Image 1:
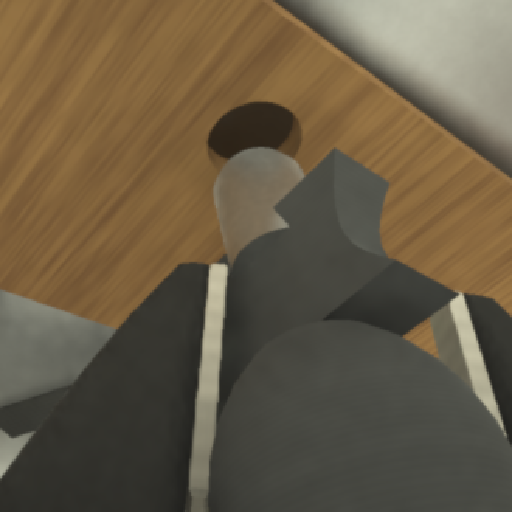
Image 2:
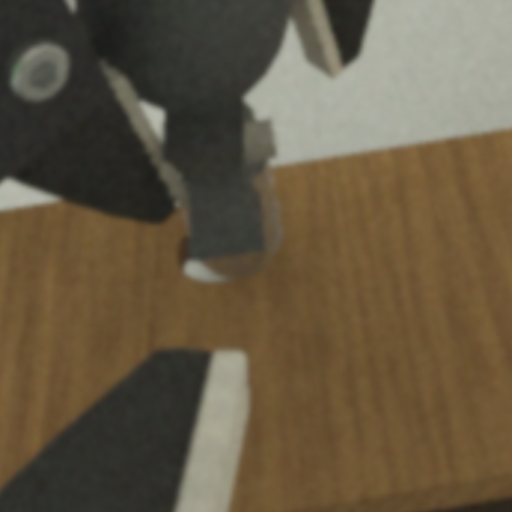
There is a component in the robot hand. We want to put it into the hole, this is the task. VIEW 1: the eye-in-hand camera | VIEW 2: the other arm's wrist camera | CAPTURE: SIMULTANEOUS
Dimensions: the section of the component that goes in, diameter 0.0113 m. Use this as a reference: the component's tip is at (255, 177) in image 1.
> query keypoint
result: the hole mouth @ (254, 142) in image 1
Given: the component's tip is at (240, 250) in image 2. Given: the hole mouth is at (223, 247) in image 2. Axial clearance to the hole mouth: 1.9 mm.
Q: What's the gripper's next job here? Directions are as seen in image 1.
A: Shift the component 1.3 mm right and 3.8 mm toward the camera. Then slide it straight in.
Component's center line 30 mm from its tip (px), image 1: (332, 409)
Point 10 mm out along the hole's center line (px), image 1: (273, 195)
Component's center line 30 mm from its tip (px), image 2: (195, 49)
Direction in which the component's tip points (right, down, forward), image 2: [0.09, 0.79, 0.61]
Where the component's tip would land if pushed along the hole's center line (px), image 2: (242, 261)
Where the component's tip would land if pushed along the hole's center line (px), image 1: (252, 168)
